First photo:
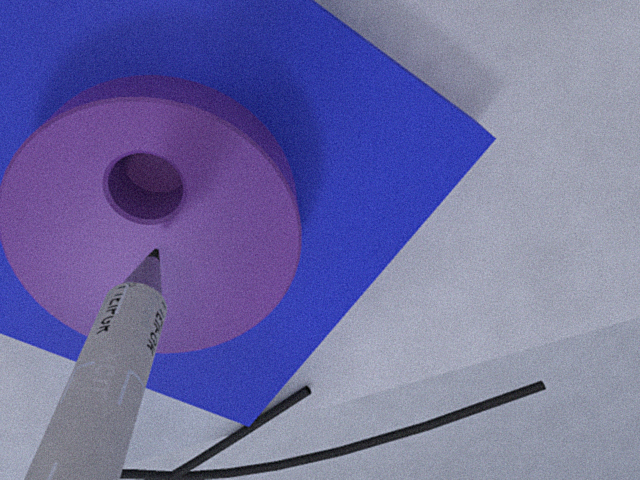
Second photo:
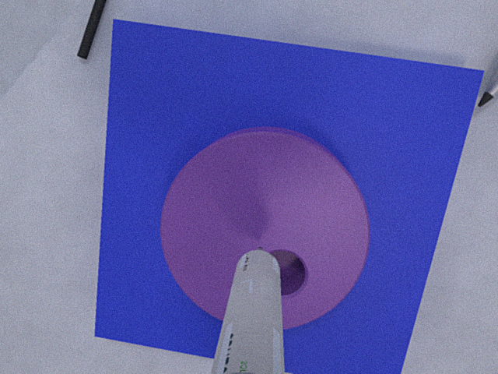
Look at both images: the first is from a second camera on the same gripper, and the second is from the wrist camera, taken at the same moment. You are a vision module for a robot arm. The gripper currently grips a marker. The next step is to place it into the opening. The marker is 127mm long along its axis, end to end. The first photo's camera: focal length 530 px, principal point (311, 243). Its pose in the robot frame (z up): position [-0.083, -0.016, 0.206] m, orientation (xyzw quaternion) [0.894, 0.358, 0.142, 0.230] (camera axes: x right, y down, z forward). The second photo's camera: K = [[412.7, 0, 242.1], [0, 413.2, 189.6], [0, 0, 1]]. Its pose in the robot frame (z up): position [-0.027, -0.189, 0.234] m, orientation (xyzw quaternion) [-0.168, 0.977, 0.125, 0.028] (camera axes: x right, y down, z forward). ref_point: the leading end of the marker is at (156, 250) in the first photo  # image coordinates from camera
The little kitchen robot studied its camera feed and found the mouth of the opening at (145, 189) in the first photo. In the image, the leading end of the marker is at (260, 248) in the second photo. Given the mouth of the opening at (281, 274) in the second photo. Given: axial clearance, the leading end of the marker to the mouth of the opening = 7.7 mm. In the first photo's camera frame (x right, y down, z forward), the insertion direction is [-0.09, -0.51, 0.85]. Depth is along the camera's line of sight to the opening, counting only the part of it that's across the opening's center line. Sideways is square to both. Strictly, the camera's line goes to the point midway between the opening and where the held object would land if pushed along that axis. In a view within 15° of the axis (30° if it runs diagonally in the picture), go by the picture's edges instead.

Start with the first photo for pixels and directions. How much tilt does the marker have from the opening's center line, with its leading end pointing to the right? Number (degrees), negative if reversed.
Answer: 1

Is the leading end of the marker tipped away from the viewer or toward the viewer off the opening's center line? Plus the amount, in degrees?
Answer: Toward, 3°

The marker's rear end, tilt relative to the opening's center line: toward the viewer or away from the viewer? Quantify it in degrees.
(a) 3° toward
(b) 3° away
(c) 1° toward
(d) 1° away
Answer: b

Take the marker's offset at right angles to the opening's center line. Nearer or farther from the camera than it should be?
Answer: farther

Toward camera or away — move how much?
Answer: 17 mm toward the camera.
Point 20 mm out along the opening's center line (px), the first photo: (133, 216)
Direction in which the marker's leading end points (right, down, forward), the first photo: [-0.04, -0.55, 0.83]
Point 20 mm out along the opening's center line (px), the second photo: (280, 293)
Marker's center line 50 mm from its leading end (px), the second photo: (256, 290)
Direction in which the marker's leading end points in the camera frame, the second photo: [0.07, -0.18, 0.98]
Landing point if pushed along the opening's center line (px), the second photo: (260, 243)
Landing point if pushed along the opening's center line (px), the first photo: (159, 239)

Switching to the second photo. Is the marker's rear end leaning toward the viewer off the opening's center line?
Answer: Yes

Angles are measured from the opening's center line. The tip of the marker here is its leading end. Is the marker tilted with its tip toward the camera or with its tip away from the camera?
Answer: It's tilted 4° with its tip away from the camera.
